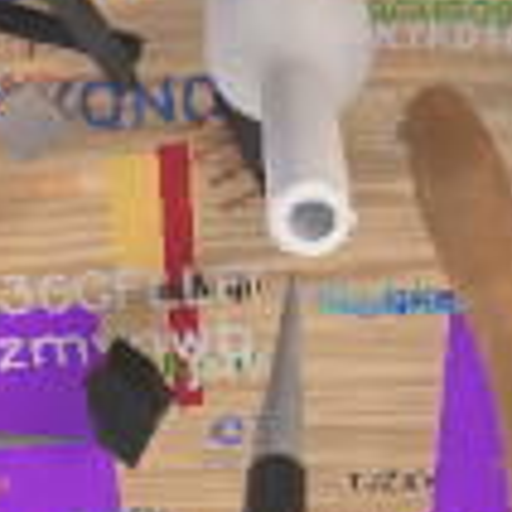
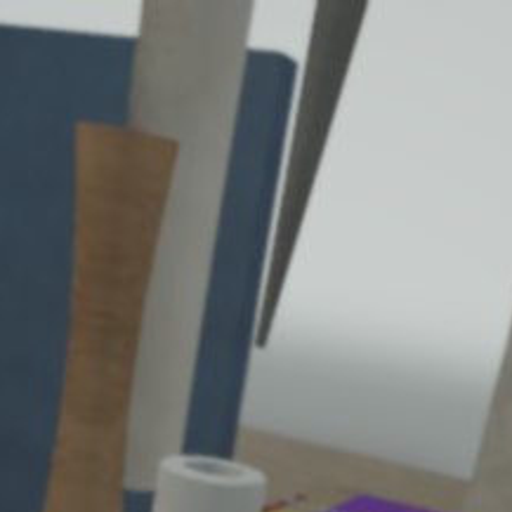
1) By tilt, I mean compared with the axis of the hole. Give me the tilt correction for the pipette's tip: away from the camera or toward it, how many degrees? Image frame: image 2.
Toward the camera, 5°

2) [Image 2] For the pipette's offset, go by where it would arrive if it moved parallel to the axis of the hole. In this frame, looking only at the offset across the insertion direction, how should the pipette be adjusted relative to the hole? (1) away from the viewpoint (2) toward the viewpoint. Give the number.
1

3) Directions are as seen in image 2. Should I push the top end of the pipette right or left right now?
Left

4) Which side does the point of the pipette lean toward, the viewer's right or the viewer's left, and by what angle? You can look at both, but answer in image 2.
The viewer's left, 4°

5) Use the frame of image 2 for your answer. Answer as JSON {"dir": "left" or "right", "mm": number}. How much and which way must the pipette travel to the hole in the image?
{"dir": "left", "mm": 3.2}

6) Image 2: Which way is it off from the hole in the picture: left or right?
Right

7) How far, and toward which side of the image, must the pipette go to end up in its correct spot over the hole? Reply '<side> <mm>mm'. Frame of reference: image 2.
left 3.2mm
